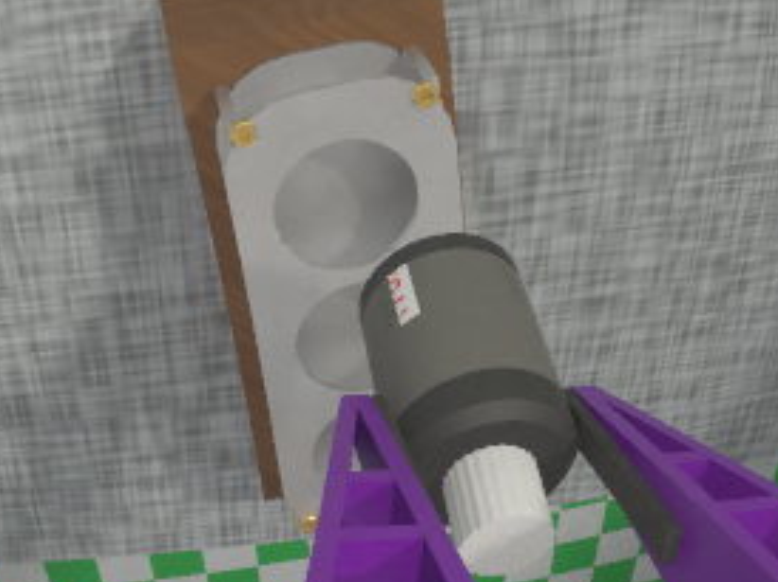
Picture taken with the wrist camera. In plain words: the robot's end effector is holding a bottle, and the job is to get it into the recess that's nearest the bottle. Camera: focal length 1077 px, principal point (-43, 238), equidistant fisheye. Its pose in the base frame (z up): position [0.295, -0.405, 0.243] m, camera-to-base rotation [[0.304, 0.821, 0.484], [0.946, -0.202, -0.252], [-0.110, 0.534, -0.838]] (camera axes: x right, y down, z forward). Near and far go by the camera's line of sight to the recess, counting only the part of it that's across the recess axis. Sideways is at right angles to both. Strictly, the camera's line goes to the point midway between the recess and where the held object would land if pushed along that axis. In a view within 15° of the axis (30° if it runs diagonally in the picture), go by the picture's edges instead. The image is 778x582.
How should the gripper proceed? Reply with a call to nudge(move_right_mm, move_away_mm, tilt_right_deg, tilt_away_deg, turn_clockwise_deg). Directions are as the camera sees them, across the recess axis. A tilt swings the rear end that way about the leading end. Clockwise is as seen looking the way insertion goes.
nudge(-9.6, 5.6, 4, -5, 0)
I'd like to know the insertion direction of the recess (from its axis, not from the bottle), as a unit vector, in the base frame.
[0.00, 0.00, -1.00]
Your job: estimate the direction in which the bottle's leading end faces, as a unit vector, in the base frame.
[-0.10, 0.05, -0.99]
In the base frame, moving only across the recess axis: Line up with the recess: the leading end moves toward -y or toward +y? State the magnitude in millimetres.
8.1 mm -y
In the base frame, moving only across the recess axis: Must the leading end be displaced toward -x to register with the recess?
No
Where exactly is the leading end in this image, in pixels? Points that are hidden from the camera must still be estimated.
(437, 291)
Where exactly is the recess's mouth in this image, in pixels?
(347, 206)
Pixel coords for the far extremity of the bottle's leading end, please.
(454, 338)
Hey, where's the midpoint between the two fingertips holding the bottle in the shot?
(470, 405)
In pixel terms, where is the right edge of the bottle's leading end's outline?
(503, 267)
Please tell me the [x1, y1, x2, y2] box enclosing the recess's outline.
[273, 139, 419, 269]
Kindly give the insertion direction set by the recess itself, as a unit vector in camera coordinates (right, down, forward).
[0.11, -0.53, 0.84]
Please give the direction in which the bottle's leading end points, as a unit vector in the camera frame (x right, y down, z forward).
[0.13, -0.62, 0.77]
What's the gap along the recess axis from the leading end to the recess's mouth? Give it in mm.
43.1 mm
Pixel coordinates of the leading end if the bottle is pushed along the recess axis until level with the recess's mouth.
(381, 166)
